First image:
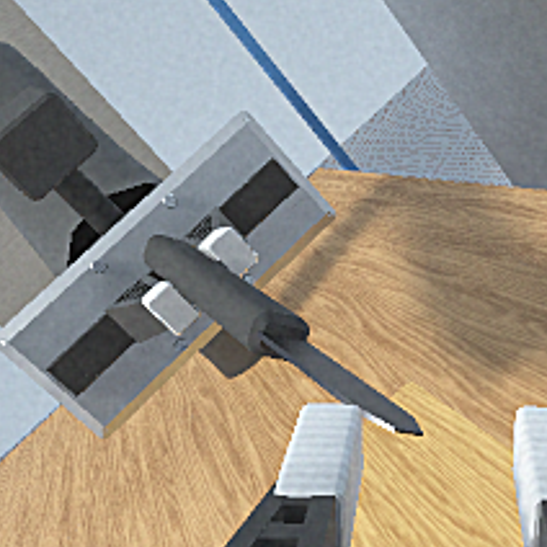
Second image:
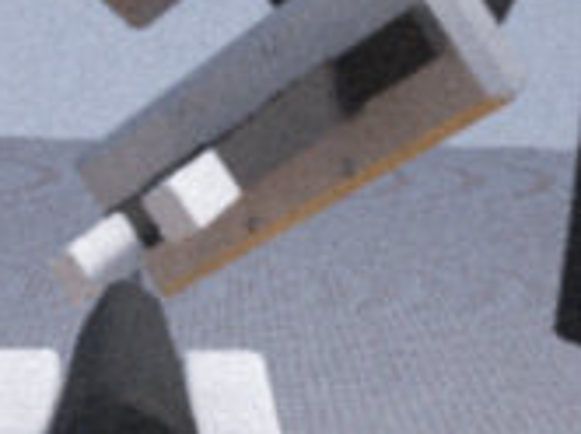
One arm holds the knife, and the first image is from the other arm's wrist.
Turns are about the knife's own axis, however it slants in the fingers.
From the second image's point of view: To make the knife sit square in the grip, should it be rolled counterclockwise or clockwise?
counterclockwise

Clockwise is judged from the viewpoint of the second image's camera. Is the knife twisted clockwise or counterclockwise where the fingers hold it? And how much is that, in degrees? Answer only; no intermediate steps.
clockwise, 31°
